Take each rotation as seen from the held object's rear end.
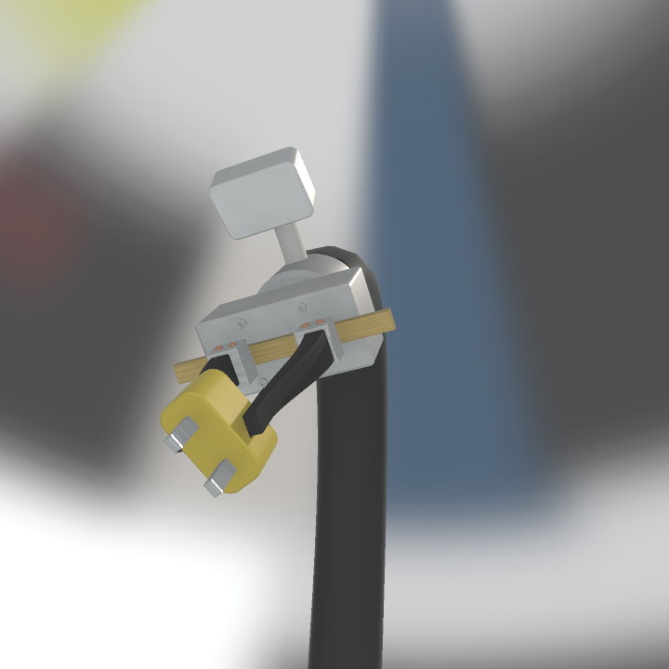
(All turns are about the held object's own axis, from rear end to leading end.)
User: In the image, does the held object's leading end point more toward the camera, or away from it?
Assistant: toward
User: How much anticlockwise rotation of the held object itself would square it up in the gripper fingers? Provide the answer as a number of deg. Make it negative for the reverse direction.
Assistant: 23
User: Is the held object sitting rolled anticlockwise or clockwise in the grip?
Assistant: clockwise
